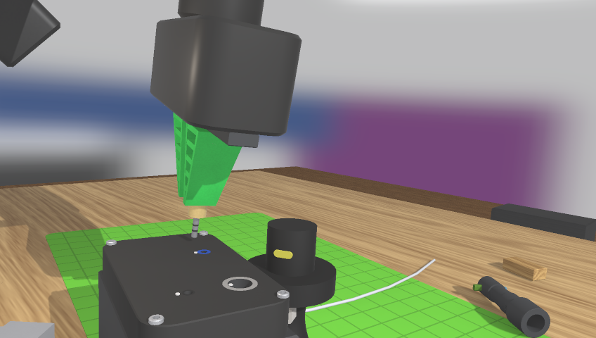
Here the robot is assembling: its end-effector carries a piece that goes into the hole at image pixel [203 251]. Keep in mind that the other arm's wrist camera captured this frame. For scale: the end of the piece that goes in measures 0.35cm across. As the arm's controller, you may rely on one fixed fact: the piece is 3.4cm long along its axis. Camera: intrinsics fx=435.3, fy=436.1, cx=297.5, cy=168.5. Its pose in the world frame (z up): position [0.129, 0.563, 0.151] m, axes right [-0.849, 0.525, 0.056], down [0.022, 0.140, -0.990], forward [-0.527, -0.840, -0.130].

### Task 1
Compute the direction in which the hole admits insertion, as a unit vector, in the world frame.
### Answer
[0.00, 0.00, -1.00]
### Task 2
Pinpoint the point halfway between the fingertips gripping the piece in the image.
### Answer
[196, 200]
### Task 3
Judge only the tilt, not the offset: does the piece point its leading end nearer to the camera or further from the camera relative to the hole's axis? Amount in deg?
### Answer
further, 6 degrees
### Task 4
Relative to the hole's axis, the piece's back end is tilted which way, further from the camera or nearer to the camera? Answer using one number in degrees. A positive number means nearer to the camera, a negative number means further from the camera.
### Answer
6
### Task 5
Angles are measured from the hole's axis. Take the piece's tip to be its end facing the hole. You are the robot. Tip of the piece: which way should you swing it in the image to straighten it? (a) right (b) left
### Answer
a
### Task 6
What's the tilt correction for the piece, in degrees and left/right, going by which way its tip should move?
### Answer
5° right
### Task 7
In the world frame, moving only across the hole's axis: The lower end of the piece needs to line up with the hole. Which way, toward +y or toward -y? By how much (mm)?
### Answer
+y, 18 mm
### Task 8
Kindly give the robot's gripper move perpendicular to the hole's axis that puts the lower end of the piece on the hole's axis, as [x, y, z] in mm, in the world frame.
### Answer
[0.4, 18.5, 0.0]
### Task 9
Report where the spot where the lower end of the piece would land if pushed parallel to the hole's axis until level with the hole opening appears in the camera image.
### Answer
[193, 242]
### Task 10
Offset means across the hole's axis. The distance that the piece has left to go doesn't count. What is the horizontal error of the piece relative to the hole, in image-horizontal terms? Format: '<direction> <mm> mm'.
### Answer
left 6 mm
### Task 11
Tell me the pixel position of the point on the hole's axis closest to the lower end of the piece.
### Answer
[204, 246]
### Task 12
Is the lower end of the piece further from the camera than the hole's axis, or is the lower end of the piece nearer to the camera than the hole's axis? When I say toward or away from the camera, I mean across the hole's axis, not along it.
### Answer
further
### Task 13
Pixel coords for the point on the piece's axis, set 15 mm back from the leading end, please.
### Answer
[197, 213]
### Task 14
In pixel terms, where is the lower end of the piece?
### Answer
[194, 237]
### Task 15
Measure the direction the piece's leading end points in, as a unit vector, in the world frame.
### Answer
[0.05, -0.13, -0.99]
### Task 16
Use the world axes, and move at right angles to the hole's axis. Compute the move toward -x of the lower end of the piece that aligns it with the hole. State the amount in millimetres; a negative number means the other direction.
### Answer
0
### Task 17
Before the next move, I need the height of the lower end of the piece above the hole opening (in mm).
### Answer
3 mm
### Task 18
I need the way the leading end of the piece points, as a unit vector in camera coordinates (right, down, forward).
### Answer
[-0.17, 0.96, 0.21]
